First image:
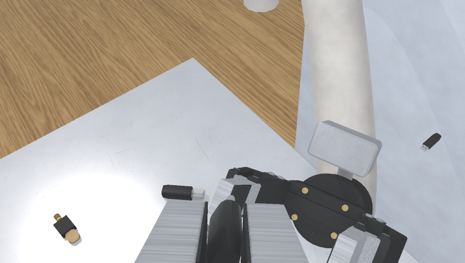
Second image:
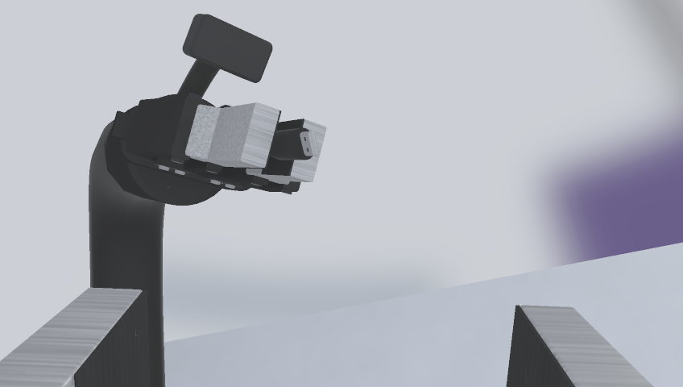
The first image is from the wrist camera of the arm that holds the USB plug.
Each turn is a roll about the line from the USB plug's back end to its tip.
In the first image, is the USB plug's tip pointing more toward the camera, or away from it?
away
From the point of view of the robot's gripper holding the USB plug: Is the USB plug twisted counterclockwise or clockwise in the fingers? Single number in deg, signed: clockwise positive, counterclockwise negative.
30
